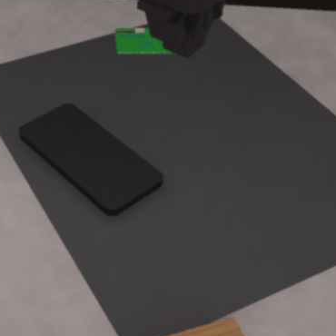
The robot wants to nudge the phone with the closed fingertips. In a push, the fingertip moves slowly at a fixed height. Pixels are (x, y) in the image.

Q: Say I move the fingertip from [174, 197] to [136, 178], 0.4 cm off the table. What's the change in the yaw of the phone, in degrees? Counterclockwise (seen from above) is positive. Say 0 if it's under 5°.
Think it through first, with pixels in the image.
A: In the image, it goes mostly left.
The center of mass is at [88, 155].
The push's line passes through the center of mass.
Pushing left, through the center of mass, slides it with almost no turn.
Answer: 0
